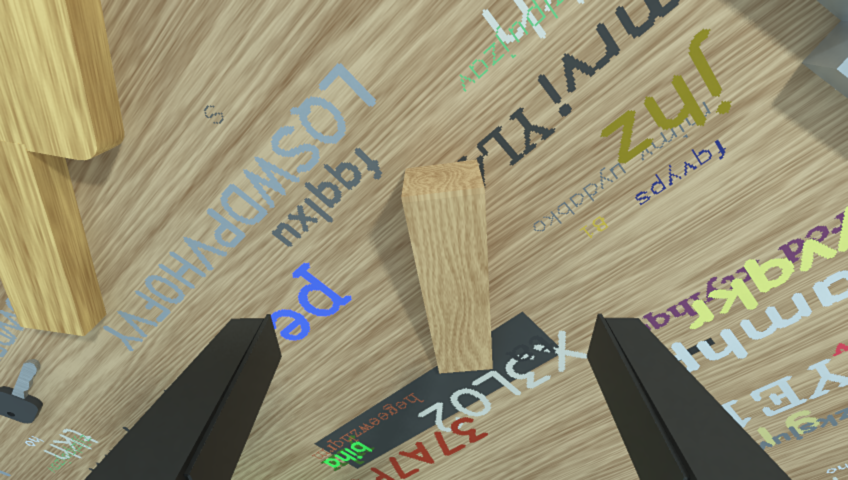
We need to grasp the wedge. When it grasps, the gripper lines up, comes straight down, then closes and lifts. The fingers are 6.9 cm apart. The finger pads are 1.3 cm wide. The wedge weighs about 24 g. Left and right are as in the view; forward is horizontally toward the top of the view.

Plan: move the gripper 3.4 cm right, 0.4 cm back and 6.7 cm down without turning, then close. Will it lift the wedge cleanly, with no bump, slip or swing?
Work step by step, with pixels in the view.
Open fingertips: [431, 214] and [622, 213]
Their height above the table: 0.9 cm
Way in: a finger hits the wedge at [429, 217].
Answer: No.

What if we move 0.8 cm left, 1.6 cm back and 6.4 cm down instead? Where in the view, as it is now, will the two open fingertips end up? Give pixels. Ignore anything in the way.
[319, 245] and [503, 244]

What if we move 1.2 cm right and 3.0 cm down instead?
[354, 260] and [599, 259]
